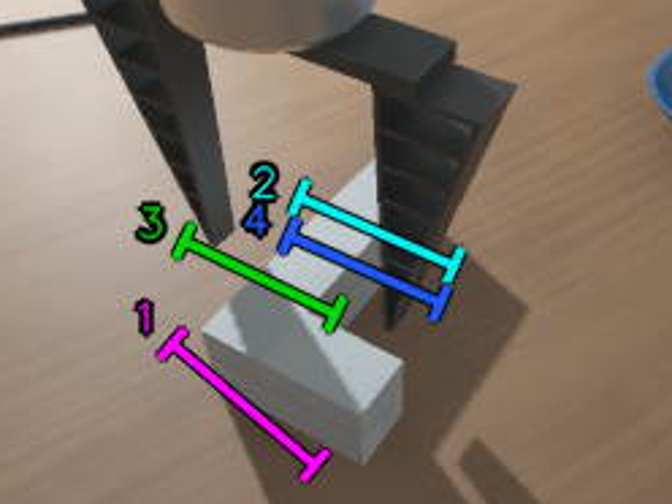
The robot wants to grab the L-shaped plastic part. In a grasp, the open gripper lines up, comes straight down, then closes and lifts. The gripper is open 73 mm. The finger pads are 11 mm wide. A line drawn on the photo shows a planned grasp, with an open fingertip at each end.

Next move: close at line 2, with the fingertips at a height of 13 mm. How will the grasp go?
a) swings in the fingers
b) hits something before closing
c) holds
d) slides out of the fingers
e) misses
c
